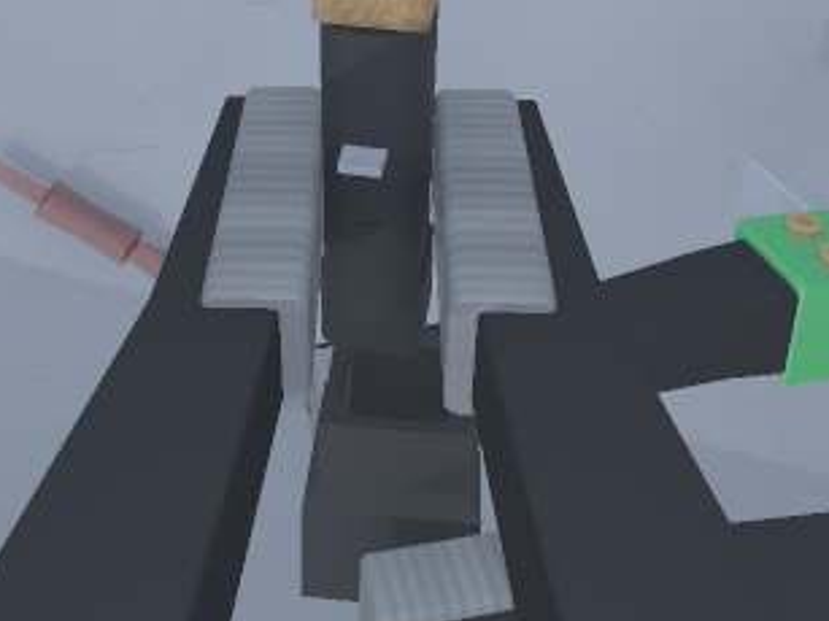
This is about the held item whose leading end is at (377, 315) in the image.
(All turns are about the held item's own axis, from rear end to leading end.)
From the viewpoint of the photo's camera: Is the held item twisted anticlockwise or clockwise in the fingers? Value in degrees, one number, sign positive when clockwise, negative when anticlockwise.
9.8
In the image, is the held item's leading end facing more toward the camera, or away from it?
Away
